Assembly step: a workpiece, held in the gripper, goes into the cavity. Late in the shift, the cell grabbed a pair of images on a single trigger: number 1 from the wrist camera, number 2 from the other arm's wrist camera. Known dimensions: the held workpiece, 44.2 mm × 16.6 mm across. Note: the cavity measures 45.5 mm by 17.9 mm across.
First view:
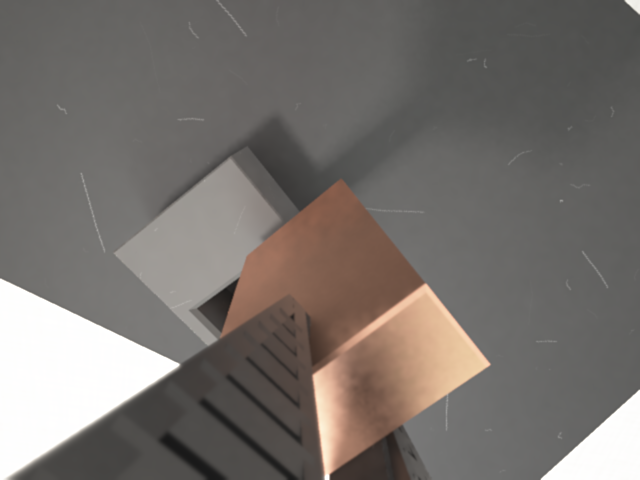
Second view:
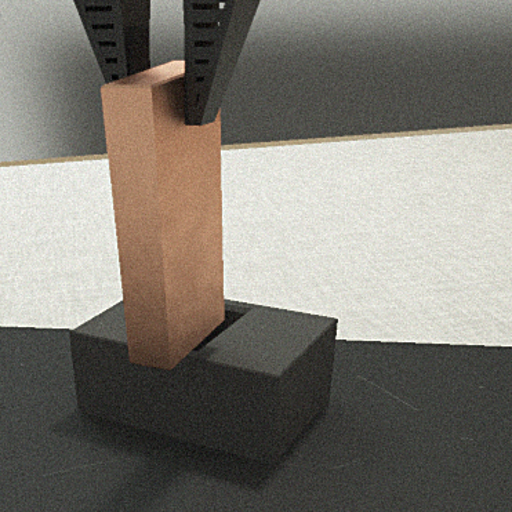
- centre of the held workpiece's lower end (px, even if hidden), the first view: (307, 234)
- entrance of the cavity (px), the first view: (251, 295)
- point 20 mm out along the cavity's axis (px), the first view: (243, 322)
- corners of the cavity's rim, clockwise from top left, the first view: (195, 310), (281, 247), (309, 280), (224, 340)
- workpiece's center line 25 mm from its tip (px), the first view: (311, 259)
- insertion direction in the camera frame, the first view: [-0.03, -0.33, 0.94]
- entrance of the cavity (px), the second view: (203, 324)
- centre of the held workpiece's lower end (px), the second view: (179, 341)
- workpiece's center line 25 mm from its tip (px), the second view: (175, 276)
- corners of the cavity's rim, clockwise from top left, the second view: (156, 340), (209, 302), (246, 309), (195, 348)
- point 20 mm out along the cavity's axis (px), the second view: (203, 276)
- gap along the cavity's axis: 0.0081 m
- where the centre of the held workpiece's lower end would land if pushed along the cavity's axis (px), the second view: (179, 361)
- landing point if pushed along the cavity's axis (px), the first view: (307, 227)

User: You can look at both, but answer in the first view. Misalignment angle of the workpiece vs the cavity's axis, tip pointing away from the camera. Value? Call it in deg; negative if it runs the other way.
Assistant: 2

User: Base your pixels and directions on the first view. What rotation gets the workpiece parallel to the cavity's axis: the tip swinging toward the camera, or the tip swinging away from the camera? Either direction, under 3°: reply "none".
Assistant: none

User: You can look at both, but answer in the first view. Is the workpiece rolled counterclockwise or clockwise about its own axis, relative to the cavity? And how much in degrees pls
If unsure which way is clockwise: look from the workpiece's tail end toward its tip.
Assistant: 2° counterclockwise

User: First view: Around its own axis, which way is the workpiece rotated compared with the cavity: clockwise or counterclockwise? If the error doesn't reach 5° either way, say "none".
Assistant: none

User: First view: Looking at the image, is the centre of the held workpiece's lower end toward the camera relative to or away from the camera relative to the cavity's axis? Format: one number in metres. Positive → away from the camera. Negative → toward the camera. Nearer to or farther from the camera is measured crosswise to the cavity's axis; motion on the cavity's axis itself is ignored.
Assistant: -0.0333

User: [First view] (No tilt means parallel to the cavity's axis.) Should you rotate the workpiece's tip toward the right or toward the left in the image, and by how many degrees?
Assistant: Toward the right, 2°

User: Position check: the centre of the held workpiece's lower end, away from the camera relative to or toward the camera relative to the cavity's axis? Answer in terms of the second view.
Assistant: toward

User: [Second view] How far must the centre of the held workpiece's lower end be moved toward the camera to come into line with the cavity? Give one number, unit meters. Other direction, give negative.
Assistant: -0.0359

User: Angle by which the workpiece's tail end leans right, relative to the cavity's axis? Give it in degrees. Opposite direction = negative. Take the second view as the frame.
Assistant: -2

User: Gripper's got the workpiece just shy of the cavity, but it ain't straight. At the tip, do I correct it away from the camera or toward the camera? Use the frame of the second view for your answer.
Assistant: Toward

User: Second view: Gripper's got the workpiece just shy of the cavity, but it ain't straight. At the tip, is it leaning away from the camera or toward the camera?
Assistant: Away
